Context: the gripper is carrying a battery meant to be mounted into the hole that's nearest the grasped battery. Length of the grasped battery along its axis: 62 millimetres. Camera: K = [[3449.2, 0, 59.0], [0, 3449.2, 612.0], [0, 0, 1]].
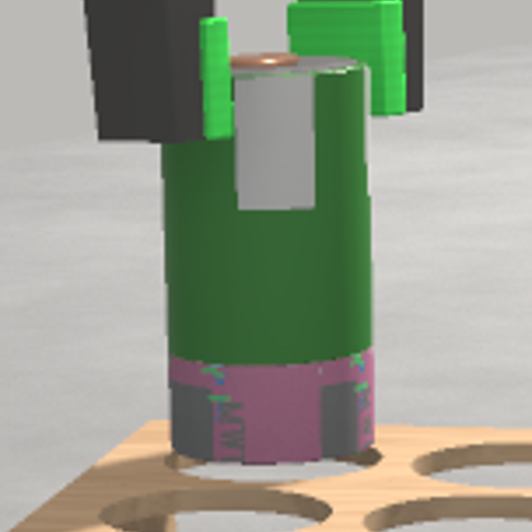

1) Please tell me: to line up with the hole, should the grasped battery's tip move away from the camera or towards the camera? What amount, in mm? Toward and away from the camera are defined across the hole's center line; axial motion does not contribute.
Hard to tell from this view: somewhere between 5 mm towards and 7 mm away. I'd look again from closer, or from another side.
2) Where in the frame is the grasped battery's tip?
x=272, y=445
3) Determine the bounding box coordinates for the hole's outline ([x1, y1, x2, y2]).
[164, 436, 382, 481]
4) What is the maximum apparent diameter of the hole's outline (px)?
218 px
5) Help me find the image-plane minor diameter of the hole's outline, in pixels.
44 px
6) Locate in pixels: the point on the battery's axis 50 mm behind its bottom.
x=264, y=134
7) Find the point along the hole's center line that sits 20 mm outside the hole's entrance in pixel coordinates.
x=270, y=335
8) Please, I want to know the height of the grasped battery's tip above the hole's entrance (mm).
2 mm
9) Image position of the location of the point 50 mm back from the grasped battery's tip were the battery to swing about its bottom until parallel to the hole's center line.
x=267, y=134
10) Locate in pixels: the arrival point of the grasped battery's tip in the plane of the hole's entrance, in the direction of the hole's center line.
x=272, y=458
